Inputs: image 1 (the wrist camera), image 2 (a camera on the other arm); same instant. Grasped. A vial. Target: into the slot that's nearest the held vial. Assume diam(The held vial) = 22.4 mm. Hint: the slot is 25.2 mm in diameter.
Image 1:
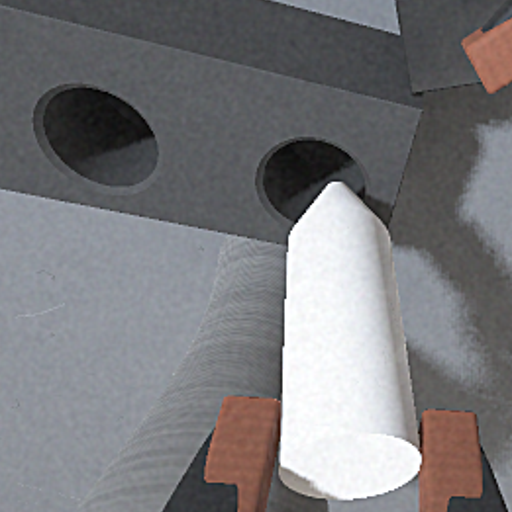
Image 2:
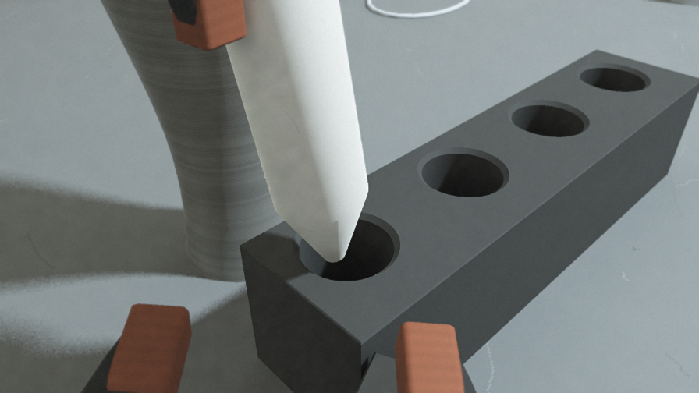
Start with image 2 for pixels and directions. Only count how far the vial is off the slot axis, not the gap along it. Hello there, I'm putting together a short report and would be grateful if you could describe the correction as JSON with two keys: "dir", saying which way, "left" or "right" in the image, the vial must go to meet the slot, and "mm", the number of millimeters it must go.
{"dir": "right", "mm": 3}
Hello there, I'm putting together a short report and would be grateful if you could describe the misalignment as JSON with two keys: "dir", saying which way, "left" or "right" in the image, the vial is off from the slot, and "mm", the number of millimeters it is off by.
{"dir": "left", "mm": 3}
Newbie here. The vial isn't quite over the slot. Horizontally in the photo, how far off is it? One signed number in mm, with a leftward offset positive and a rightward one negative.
+3 mm
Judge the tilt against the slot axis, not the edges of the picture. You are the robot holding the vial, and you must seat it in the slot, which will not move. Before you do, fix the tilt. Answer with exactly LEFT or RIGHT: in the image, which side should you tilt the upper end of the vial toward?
RIGHT
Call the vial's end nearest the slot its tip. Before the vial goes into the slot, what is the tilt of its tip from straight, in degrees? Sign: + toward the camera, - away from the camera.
-3°
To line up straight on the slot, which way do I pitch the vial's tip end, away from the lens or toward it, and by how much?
Toward the lens, 3°
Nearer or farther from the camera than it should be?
nearer
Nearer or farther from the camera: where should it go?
farther
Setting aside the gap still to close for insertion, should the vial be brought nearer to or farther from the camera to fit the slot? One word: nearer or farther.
farther
